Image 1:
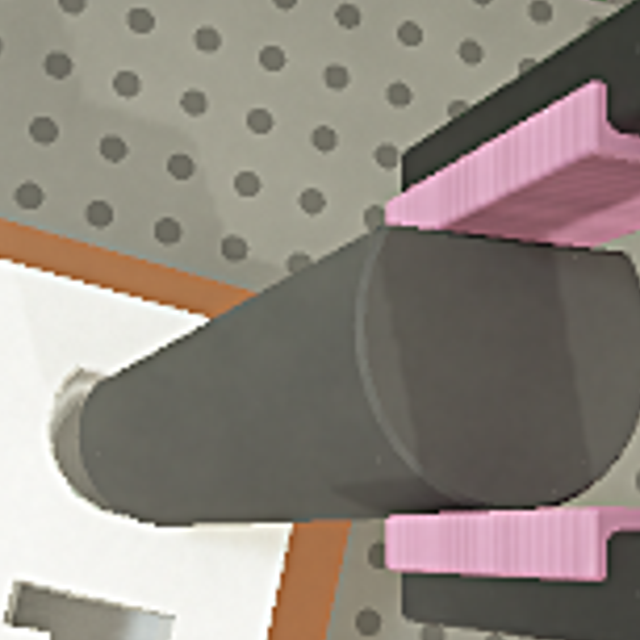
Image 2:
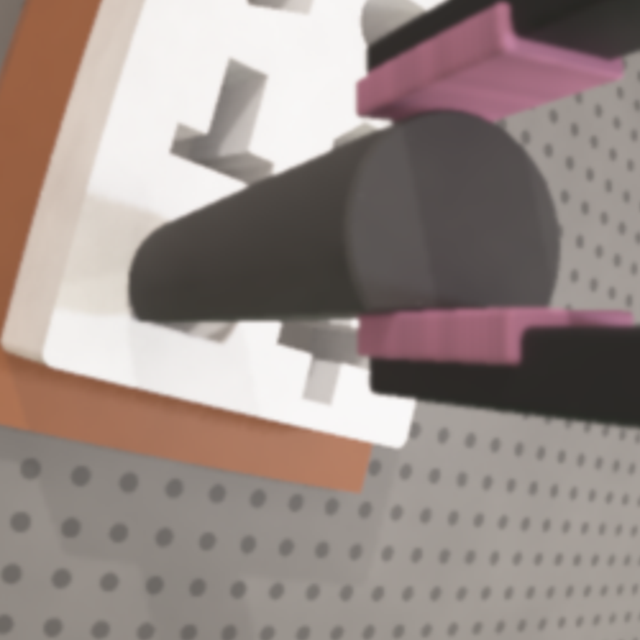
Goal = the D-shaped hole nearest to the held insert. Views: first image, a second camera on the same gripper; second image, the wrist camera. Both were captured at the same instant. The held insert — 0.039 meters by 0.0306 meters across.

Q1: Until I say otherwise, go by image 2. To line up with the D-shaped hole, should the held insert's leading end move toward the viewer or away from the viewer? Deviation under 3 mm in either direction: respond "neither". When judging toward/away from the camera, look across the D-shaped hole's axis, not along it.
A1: away
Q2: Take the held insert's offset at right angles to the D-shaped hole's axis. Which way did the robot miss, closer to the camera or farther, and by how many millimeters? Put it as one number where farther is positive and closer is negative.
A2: -6 mm
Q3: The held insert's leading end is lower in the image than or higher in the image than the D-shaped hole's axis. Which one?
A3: higher
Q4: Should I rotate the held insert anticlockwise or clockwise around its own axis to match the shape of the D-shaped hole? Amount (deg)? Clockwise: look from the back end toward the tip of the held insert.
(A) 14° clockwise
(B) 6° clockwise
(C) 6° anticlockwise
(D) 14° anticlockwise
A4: A
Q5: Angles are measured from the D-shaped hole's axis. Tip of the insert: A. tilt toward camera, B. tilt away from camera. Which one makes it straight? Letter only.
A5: A
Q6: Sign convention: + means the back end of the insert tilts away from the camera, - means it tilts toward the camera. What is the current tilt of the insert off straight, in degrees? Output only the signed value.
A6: -12
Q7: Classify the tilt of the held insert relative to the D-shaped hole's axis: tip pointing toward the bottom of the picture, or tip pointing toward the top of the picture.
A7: down
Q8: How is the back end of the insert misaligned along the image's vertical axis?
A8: Tilted up
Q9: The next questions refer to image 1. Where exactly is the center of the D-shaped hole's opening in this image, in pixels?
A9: (136, 432)
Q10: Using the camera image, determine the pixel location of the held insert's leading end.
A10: (165, 438)
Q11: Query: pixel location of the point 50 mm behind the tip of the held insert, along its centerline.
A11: (245, 415)
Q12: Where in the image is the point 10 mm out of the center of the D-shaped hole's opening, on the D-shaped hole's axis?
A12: (139, 424)
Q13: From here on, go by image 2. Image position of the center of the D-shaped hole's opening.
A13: (187, 295)
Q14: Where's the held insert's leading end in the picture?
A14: (192, 284)
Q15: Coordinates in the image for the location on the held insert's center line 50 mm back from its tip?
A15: (255, 273)
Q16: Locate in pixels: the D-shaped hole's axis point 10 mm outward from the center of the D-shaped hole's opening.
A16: (203, 296)
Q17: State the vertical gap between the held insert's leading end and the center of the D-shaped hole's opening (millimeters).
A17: 13 mm
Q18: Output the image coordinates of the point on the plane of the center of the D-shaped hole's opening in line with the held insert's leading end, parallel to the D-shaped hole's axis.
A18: (172, 283)
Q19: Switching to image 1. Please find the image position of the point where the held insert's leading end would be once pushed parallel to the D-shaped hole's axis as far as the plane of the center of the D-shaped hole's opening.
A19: (160, 447)
